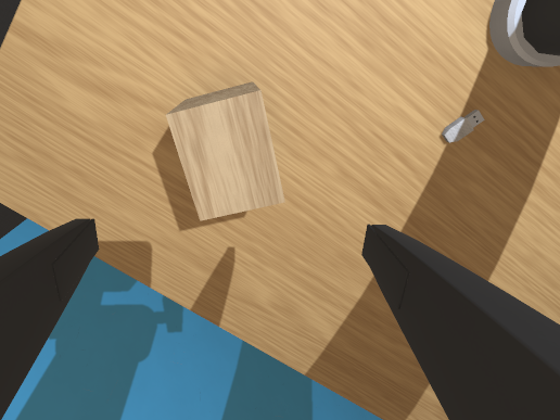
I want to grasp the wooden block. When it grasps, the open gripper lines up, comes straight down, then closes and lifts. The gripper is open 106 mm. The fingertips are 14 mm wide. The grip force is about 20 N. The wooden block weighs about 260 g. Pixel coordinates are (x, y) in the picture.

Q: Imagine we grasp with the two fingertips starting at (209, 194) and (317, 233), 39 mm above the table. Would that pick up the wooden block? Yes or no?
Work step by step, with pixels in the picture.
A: Way in: a finger hits the wooden block at (204, 219).
Answer: No
